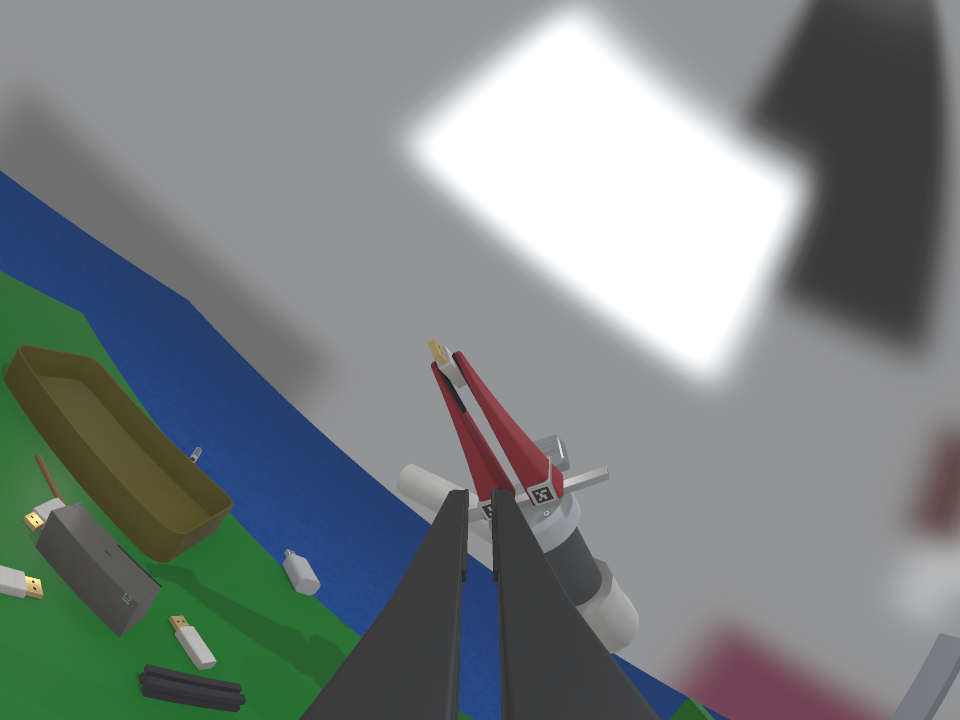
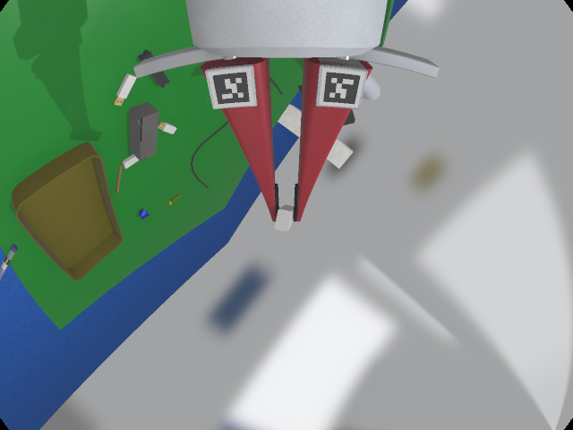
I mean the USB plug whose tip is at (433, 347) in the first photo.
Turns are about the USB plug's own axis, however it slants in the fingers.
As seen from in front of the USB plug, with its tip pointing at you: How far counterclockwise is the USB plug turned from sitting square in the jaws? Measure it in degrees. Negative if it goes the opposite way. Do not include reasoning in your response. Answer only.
11
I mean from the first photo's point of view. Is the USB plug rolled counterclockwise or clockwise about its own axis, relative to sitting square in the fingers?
Counterclockwise
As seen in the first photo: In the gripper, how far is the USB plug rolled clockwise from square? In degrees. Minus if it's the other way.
-11
